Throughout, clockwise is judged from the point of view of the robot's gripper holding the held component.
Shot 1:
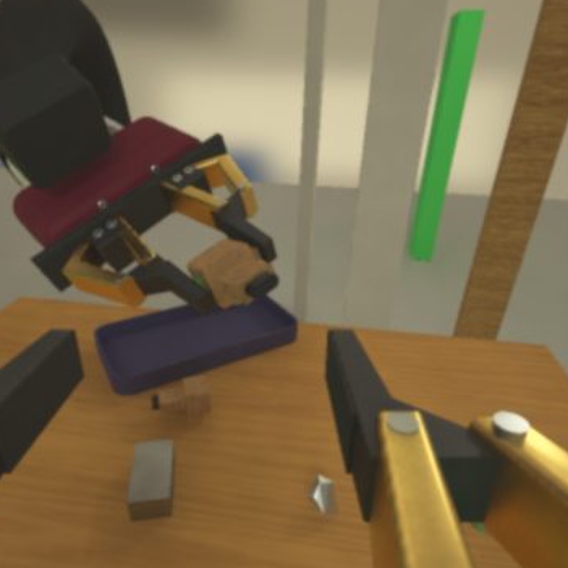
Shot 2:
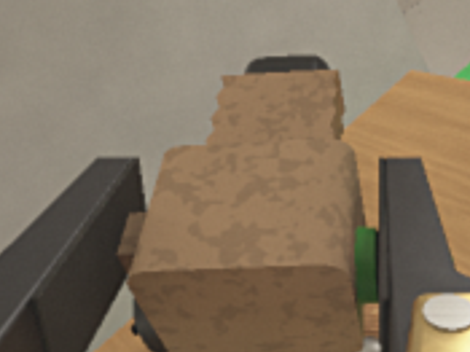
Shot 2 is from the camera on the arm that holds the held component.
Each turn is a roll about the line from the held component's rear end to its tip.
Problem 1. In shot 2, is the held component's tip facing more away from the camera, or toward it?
away

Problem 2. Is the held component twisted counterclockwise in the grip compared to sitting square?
yes
